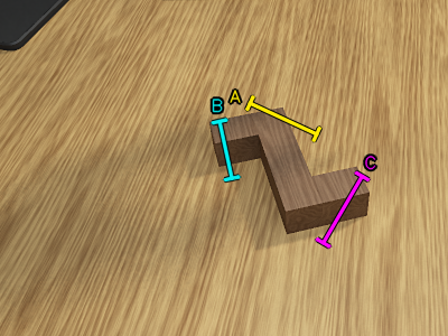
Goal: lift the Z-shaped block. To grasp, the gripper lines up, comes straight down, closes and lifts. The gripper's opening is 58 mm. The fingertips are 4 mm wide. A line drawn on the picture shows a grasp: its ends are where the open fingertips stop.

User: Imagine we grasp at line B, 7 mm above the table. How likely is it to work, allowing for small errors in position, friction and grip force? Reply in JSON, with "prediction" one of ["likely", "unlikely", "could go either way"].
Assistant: {"prediction": "likely"}
